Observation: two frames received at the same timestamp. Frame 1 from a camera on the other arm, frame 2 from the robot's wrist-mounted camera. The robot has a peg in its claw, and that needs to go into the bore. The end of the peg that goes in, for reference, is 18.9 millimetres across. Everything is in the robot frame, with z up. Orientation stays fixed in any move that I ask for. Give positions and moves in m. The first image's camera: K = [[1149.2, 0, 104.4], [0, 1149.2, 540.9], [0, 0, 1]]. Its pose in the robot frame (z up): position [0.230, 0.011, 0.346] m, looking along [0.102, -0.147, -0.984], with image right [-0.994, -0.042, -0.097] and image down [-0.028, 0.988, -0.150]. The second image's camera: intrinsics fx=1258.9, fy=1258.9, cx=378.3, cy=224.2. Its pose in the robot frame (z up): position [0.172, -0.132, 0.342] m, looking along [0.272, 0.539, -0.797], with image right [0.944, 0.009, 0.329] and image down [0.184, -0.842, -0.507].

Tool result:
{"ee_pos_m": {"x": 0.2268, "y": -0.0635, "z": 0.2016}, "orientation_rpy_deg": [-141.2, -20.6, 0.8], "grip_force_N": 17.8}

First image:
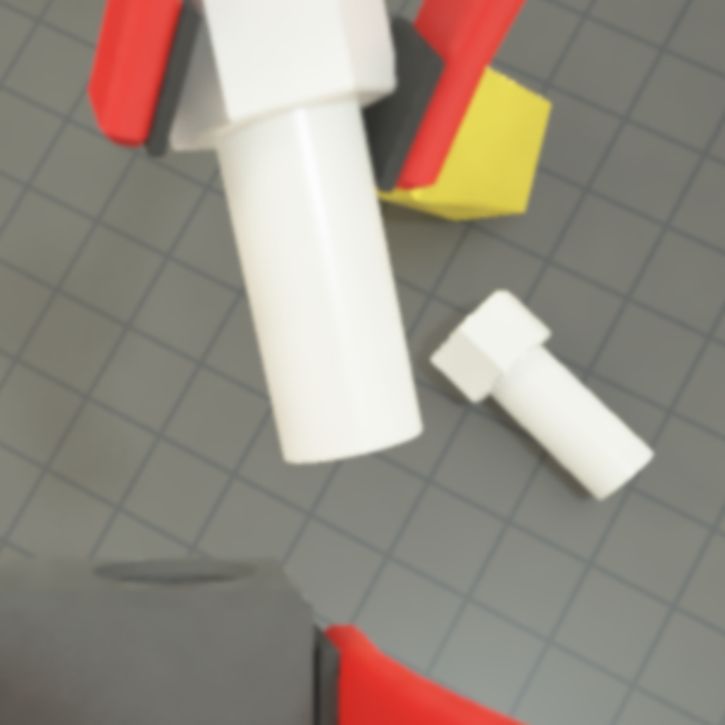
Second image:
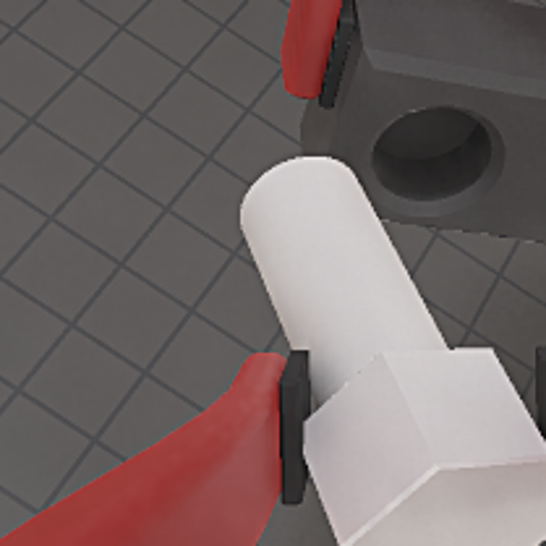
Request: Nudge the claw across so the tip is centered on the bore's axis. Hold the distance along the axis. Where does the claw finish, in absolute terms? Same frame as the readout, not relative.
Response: {"x": 0.2515, "y": -0.0630, "z": 0.2006}
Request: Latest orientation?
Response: [-141.2, -20.6, 0.8]
